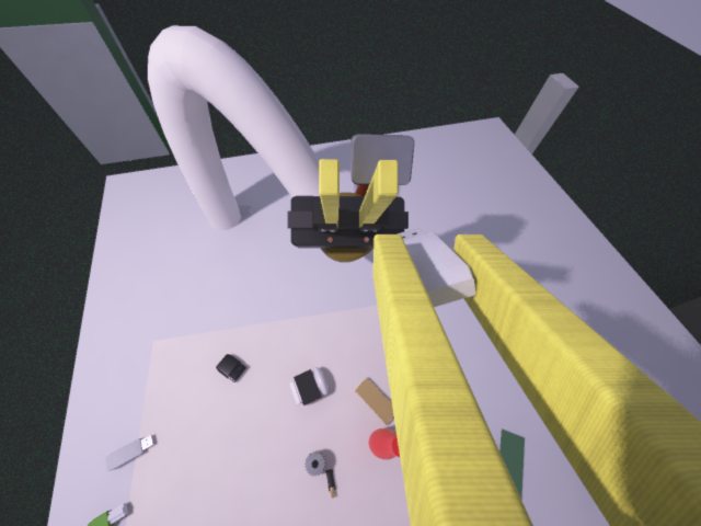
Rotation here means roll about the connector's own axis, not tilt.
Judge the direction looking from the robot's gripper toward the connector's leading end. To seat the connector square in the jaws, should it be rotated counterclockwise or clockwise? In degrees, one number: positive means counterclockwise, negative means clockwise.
-17
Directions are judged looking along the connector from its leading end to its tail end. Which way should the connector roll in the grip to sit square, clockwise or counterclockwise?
counterclockwise
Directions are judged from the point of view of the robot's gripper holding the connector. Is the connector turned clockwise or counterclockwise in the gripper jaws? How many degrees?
counterclockwise, 17 degrees
